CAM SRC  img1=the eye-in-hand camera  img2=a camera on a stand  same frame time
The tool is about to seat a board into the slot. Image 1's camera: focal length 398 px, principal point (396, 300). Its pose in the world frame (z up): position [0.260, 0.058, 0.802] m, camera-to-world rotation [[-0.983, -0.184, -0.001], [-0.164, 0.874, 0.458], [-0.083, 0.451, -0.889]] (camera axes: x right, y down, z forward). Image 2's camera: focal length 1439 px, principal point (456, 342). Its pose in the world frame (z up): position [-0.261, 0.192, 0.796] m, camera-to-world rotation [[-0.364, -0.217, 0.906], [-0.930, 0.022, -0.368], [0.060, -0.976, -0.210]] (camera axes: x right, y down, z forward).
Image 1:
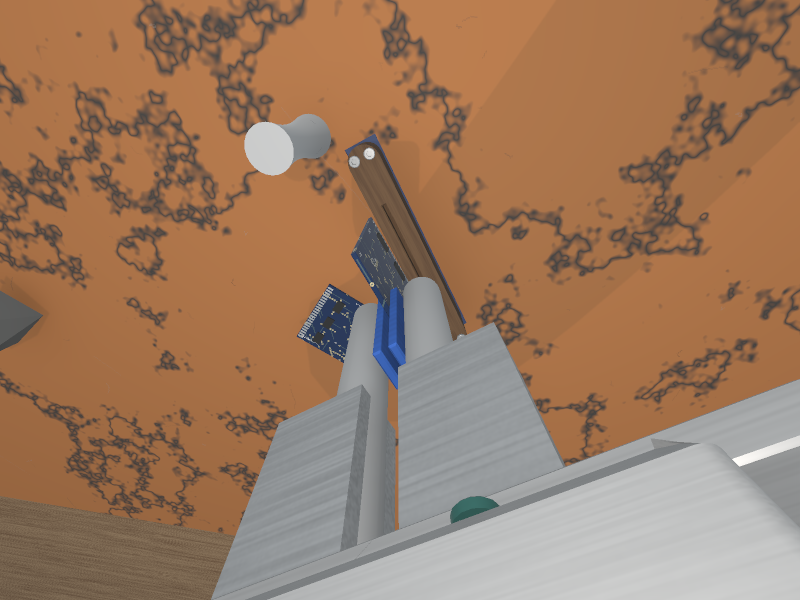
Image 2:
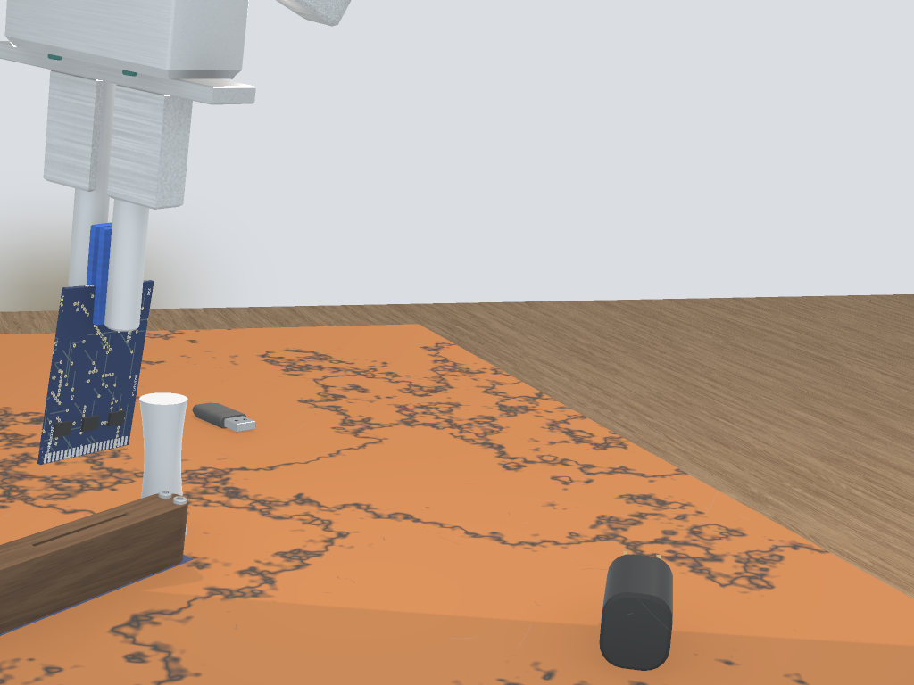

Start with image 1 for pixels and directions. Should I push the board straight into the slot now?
Not yet. Swing the board's rear end 4.1° away from the viewer, pivoting on its leading end. Turn it 2.6° clockwise, as seen from its rear end. Move the board 4.4 mm to the right and 0.7 mm away from the viewer. Then slide it straight in.
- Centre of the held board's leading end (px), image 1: (395, 262)
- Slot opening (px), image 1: (404, 246)
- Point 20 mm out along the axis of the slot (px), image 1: (405, 258)
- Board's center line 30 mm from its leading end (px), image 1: (395, 283)
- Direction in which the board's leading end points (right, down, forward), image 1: [0.01, -0.35, 0.94]
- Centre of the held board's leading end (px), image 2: (84, 454)
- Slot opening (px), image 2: (81, 528)
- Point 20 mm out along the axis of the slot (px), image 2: (85, 478)
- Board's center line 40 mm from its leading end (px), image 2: (99, 351)
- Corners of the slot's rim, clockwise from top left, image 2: (31, 543), (124, 512), (127, 513), (34, 545)
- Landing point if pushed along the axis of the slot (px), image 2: (79, 523)
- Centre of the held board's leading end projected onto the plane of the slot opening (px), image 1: (396, 245)
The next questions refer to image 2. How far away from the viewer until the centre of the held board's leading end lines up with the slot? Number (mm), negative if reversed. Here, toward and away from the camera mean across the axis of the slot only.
-4.4
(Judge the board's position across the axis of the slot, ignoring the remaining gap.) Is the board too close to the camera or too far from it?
Too far
